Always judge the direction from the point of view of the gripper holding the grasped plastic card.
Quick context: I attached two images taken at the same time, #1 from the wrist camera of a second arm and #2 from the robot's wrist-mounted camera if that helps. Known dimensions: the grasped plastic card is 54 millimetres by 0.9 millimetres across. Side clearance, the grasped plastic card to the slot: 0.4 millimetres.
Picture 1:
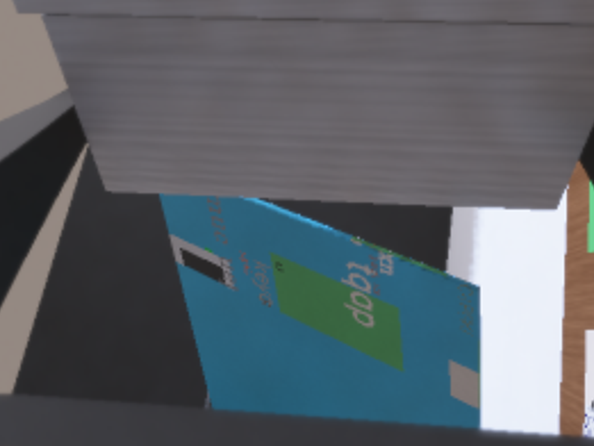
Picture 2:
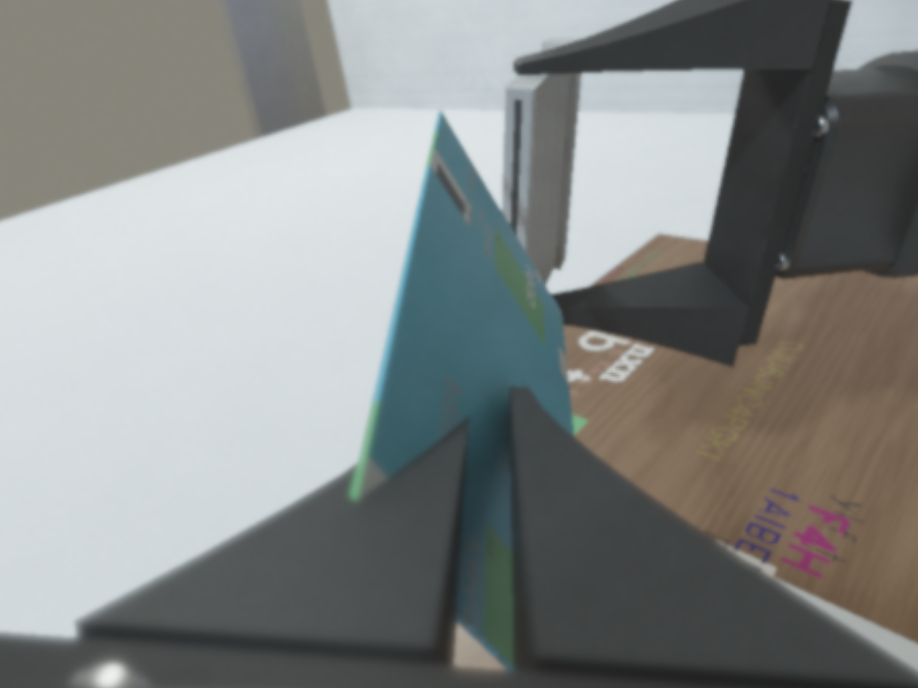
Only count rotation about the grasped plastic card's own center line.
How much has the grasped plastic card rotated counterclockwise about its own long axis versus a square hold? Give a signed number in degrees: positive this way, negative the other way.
28.9
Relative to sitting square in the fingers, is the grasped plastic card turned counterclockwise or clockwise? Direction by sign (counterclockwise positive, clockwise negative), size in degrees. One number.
28.9
